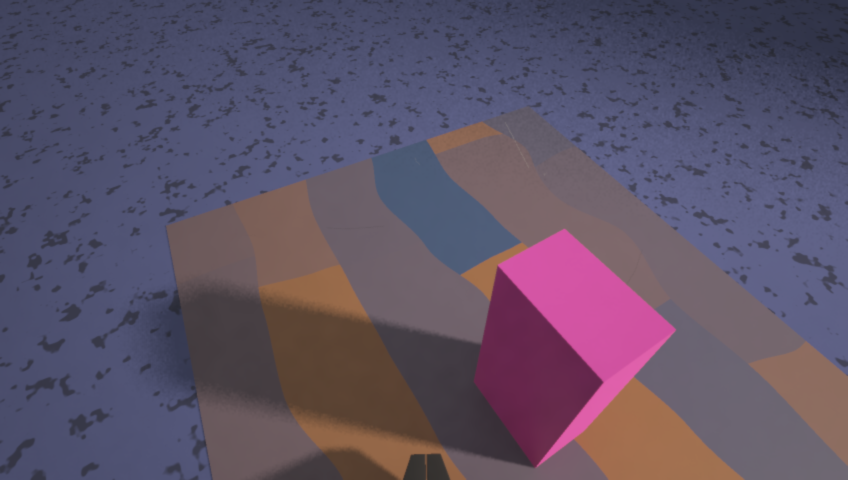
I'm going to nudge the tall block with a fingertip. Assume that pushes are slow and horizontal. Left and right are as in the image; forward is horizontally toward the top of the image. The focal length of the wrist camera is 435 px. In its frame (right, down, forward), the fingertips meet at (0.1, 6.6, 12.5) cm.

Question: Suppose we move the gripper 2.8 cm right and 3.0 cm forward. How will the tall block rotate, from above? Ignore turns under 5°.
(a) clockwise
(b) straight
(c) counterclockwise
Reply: a

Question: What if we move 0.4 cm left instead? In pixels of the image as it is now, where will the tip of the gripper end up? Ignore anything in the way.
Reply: (413, 469)

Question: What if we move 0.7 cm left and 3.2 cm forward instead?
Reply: (406, 364)
